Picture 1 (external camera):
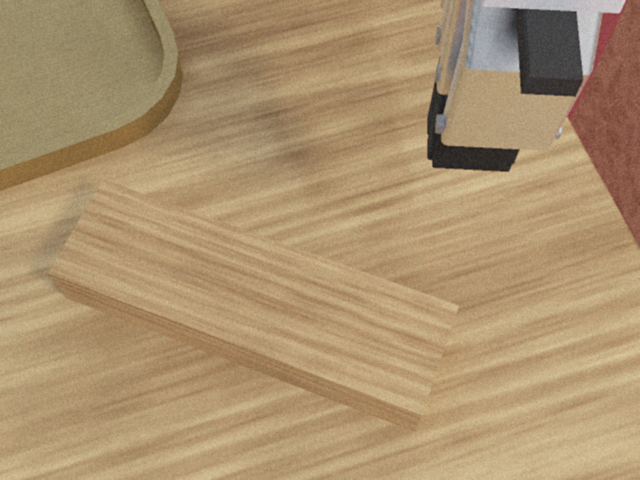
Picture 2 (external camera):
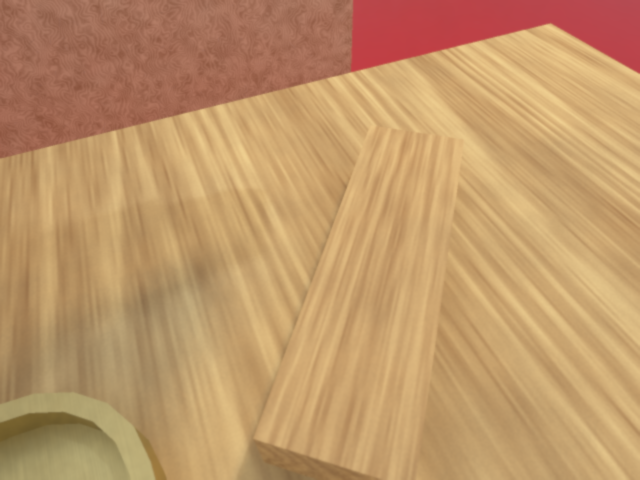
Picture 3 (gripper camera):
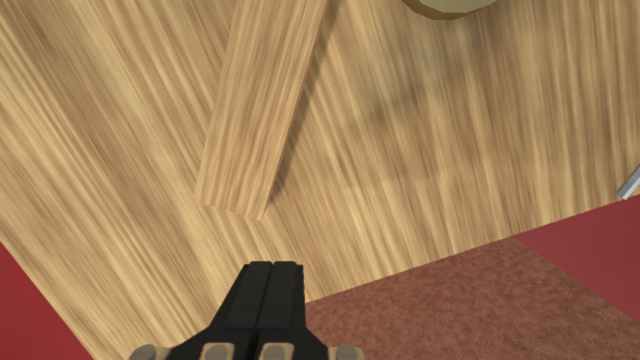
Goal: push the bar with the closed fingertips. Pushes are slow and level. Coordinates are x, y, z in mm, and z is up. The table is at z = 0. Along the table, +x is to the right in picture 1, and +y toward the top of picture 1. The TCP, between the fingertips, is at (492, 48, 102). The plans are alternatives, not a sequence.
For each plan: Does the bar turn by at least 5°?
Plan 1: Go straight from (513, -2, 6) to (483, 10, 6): No.
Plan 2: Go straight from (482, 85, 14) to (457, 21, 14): Yes.
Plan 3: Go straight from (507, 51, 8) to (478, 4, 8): Yes.
